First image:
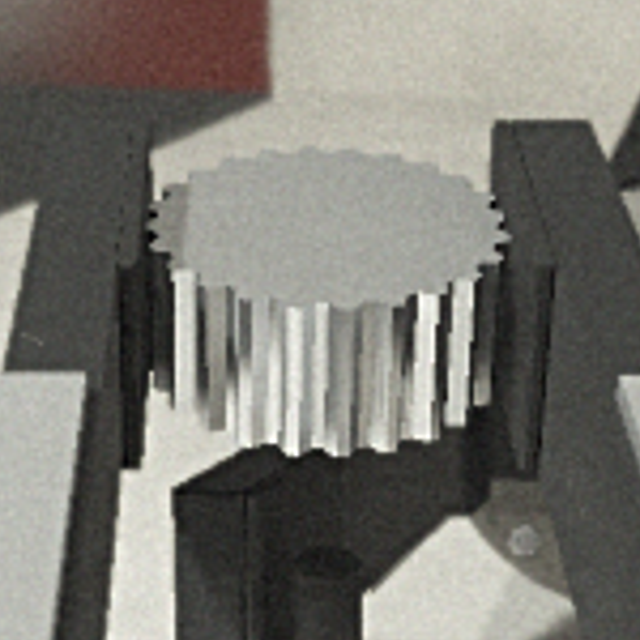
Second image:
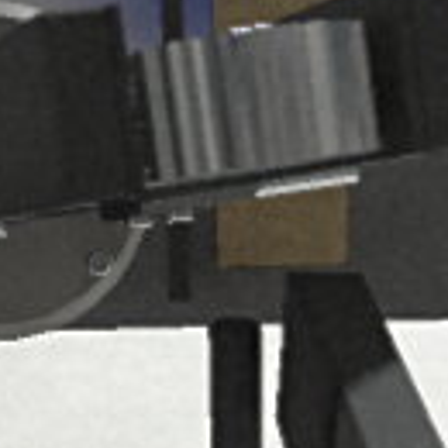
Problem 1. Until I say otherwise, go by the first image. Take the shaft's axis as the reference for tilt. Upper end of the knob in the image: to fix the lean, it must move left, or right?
left
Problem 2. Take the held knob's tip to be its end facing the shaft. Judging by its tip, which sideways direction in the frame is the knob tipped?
Left
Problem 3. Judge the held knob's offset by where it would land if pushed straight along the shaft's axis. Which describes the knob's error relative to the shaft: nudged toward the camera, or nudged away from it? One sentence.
It's nudged away from the camera.
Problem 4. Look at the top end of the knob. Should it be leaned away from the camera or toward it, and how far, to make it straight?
Away from the camera, 13 degrees
